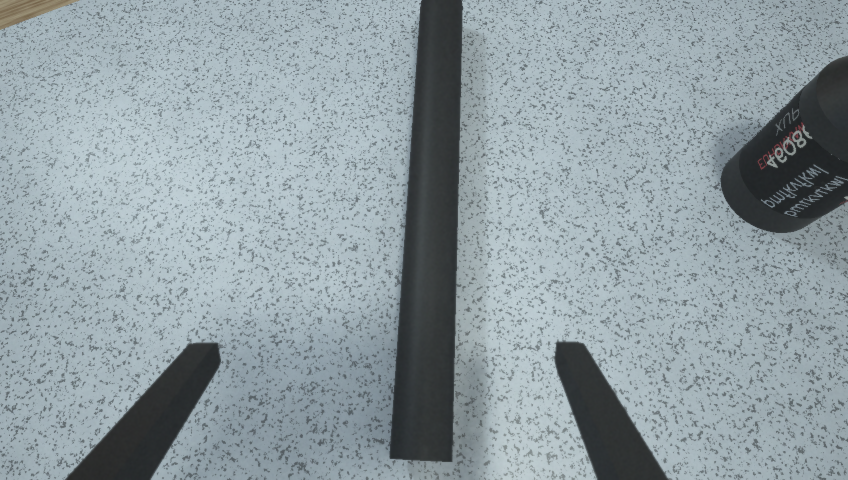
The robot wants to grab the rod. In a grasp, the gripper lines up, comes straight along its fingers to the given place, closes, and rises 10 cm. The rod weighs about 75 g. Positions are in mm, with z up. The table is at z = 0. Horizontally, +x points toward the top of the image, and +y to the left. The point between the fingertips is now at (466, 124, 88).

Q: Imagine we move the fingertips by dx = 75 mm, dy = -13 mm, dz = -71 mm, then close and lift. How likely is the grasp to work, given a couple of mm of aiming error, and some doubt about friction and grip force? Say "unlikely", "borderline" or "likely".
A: likely

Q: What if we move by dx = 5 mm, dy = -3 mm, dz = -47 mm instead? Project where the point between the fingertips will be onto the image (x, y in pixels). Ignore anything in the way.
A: (407, 363)

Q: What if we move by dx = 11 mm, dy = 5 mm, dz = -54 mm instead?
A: (386, 348)

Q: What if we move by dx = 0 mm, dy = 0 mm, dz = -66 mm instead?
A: (401, 386)
